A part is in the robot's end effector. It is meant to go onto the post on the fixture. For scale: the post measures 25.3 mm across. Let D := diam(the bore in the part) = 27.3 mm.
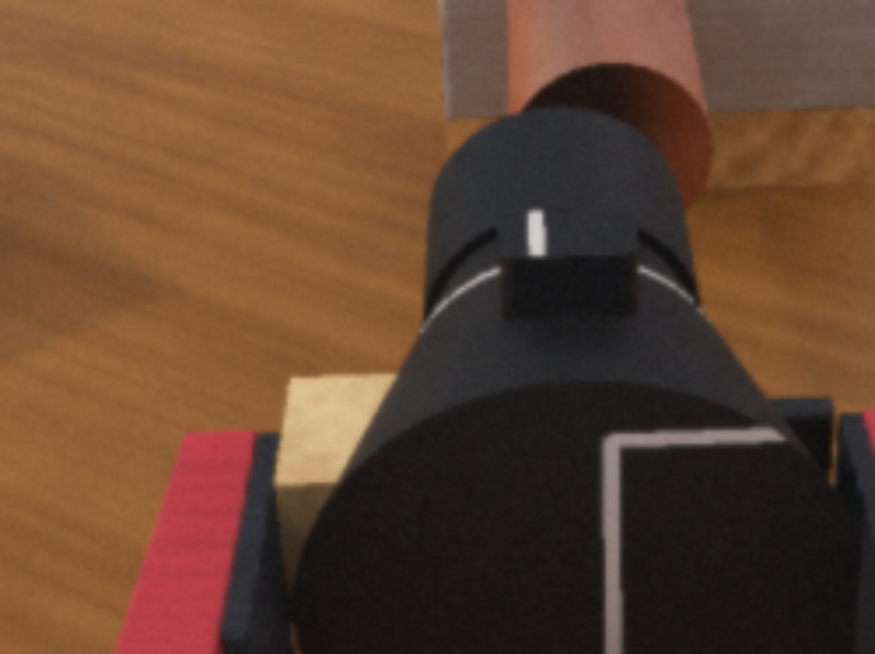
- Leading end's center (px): [555, 217]
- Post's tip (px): [611, 154]
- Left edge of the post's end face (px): [508, 161]
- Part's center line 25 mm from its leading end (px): [563, 345]
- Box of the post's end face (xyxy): [509, 63, 712, 240]
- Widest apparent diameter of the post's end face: 205 px
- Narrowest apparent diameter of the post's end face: 177 px
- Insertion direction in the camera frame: [-0.02, -0.44, 0.90]
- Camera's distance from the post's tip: 22.0 cm
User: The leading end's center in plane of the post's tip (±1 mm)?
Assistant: No
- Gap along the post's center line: 11.6 mm
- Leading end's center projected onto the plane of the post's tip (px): [553, 167]
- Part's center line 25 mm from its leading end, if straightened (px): [560, 342]
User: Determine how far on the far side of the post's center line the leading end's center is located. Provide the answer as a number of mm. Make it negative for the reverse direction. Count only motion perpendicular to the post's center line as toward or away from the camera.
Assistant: 1.4
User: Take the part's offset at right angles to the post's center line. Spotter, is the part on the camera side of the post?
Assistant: No
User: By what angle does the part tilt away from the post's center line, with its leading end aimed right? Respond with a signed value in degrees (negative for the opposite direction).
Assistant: -1
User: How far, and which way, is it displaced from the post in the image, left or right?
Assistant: 7.2 mm left
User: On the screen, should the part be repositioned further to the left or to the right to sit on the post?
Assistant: It should be repositioned further to the right.
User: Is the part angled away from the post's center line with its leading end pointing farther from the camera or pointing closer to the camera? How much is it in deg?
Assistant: 1° closer
